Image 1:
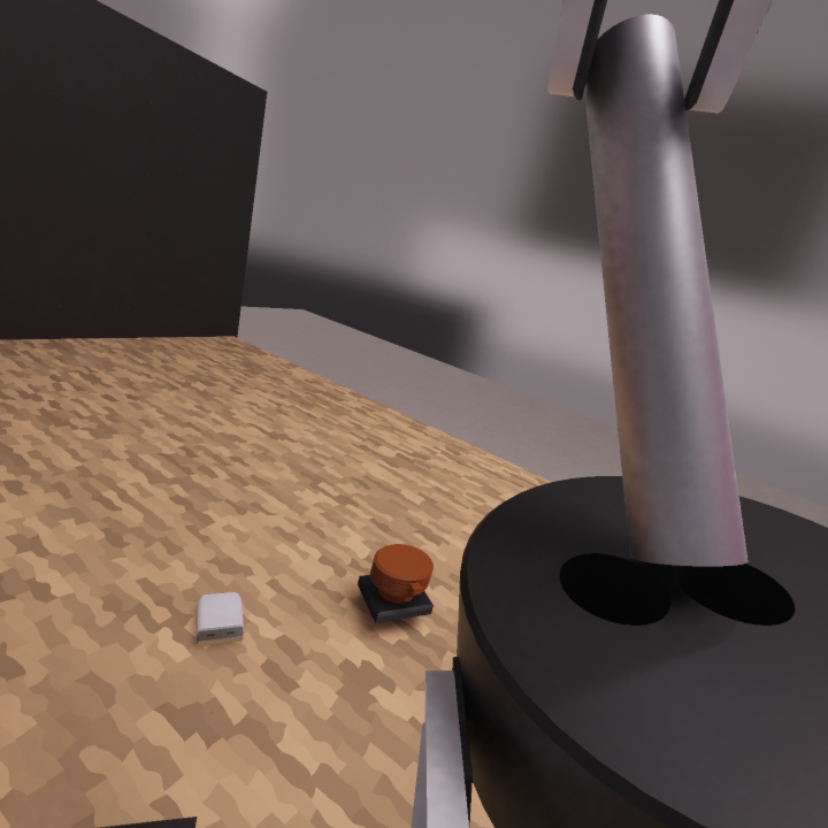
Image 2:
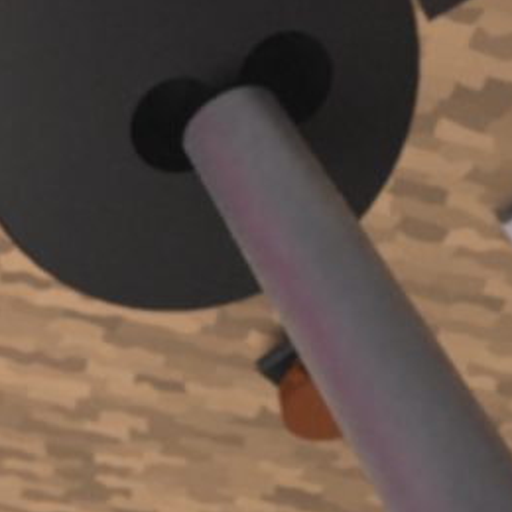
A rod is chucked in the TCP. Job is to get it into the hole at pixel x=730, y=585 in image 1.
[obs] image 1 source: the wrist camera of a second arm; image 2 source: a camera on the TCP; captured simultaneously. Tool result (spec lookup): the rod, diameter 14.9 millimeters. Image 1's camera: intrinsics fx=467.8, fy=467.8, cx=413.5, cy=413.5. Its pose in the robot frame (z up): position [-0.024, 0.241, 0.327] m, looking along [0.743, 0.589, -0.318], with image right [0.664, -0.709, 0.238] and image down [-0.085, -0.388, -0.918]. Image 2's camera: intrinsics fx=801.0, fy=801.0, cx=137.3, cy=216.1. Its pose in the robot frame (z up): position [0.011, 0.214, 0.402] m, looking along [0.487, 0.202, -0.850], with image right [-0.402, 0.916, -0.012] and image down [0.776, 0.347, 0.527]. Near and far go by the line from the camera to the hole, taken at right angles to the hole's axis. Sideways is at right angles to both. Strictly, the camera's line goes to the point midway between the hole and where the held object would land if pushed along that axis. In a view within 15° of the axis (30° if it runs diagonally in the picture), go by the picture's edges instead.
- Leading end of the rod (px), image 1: [685, 558]
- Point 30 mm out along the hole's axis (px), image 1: [787, 390]
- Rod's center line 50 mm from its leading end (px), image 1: [648, 242]
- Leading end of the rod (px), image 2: [230, 124]
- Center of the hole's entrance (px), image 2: [179, 126]
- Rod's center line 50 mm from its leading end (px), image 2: [421, 437]
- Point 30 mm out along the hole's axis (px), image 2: [244, 210]
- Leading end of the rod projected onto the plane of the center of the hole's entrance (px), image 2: [222, 116]
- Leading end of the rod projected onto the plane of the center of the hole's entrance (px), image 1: [680, 579]
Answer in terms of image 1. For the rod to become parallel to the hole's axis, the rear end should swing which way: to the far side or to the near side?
Near side
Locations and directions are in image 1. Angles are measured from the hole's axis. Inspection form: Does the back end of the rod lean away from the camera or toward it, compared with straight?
The back end leans 23.7° away from the camera.
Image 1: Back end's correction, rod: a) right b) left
a
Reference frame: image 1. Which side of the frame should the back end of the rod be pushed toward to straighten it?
Right
